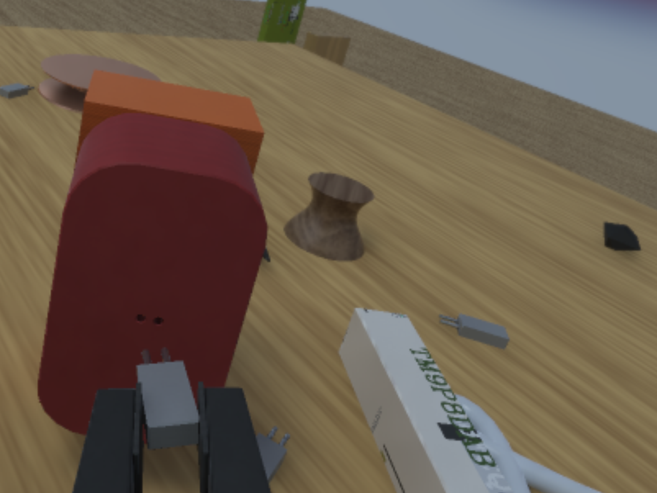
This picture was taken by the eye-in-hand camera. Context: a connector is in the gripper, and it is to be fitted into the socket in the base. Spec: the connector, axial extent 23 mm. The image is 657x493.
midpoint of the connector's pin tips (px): (155, 351)
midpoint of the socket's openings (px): (149, 320)
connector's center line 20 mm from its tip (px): (171, 423)
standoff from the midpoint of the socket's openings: 8.1 mm
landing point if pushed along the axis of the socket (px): (155, 324)
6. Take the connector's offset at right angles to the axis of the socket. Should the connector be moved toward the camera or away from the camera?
toward the camera
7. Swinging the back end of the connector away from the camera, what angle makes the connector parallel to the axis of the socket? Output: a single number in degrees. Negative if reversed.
6.4
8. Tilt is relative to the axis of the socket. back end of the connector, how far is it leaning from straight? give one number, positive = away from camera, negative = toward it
-6.4°
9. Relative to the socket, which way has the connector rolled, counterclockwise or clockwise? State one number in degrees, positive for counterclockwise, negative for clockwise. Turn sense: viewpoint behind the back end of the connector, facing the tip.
11.7
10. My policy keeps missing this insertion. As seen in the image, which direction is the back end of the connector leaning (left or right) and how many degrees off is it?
Right, 7.3 degrees
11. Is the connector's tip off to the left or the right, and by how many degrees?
The left, 7.3°
